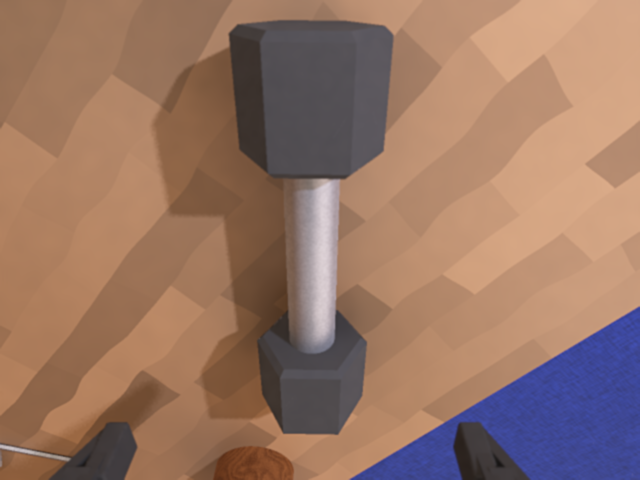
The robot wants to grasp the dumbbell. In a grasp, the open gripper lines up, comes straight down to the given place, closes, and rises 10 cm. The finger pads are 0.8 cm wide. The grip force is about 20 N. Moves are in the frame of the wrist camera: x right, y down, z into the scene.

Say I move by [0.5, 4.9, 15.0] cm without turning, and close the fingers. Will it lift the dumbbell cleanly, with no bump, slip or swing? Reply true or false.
false

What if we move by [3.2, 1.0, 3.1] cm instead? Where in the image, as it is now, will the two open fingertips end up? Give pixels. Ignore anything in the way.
[269, 421] and [522, 421]
